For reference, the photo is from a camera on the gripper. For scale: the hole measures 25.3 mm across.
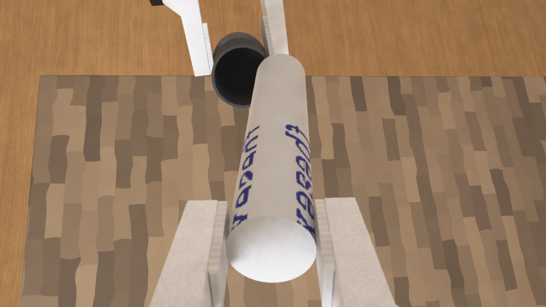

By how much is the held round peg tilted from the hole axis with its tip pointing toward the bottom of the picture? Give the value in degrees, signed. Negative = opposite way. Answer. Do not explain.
-13.7
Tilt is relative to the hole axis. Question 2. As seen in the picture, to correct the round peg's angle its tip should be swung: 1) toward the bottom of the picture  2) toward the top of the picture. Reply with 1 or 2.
1
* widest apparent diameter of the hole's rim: 58 px
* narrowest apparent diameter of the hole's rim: 57 px
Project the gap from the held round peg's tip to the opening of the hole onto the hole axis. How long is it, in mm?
Can't tell exactly when looking along the axis: probably 1 to 21 mm. A side view would settle it.
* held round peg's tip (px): (280, 77)
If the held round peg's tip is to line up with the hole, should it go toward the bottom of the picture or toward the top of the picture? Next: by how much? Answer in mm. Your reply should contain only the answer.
0 mm
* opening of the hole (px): (243, 77)
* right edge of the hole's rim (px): (271, 76)
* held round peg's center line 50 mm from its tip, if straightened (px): (297, 100)
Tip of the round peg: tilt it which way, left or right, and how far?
7.4° to the left
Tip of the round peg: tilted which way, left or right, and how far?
7.4° to the right
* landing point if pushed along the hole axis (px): (279, 75)
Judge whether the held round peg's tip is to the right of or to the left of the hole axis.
right
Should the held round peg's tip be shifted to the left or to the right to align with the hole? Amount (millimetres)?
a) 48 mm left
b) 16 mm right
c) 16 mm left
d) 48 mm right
c
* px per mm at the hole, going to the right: 2.3
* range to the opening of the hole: 19.7 cm
